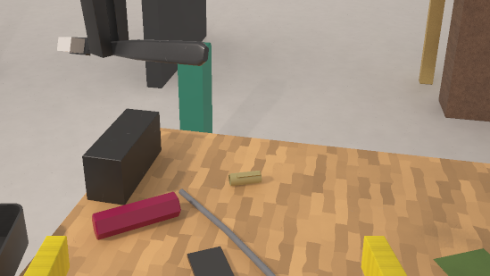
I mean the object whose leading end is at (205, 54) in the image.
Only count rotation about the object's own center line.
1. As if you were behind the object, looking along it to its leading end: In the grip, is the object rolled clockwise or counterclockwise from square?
counterclockwise

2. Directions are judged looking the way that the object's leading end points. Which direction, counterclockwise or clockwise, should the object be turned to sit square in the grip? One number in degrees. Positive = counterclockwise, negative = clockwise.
-19

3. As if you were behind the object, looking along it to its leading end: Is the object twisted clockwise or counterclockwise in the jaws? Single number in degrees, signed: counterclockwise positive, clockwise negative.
19

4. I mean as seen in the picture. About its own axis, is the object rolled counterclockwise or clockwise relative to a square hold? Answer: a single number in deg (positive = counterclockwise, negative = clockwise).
-19
